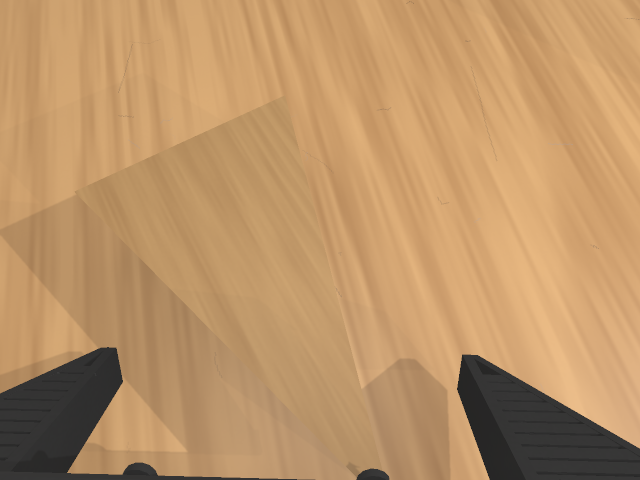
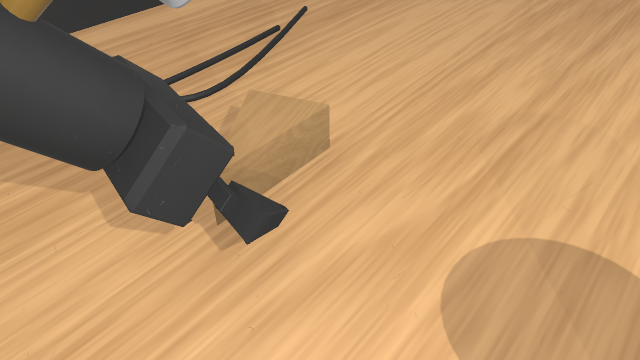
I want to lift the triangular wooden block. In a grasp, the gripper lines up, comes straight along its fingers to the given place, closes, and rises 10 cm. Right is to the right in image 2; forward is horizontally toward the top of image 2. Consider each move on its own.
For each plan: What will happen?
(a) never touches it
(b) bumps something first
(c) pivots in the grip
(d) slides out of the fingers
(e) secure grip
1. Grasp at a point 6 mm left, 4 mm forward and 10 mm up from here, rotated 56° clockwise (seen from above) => b
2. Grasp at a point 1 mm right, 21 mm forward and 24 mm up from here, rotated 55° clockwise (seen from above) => d
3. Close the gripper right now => e
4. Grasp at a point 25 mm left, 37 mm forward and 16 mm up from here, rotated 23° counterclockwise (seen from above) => b
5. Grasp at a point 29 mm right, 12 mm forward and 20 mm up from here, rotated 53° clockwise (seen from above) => d
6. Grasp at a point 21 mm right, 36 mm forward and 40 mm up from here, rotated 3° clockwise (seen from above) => a
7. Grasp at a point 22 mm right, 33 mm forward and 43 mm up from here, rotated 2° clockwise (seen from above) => a
